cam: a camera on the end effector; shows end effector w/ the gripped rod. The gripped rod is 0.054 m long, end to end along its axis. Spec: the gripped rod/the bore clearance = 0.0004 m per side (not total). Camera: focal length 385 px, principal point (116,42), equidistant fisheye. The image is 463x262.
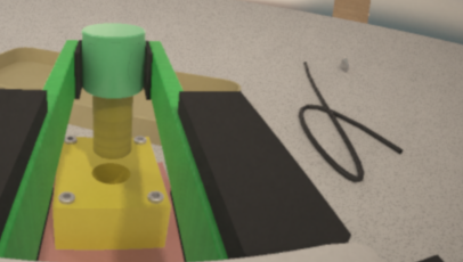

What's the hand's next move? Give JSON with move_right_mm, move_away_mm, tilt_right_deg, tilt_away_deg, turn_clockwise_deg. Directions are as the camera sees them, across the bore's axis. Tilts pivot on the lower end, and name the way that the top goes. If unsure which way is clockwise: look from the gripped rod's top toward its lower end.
{"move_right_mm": 0.0, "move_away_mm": -0.2, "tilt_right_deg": 2, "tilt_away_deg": 0, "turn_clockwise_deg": 0}

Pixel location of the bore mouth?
(111,173)

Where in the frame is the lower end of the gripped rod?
(112,150)

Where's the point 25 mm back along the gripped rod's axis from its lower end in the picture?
(112,98)

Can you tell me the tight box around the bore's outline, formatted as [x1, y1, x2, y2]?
[91, 163, 130, 184]

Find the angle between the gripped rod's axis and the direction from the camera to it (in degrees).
59.5

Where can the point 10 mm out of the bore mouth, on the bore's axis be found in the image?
(112,154)

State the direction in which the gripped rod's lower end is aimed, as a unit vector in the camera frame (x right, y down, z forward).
[-0.01, 0.97, 0.25]

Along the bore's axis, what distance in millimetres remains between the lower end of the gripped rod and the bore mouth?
12.1 mm

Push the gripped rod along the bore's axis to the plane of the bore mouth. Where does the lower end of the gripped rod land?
(111,172)

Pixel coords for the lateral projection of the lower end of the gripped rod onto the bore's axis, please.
(112,150)
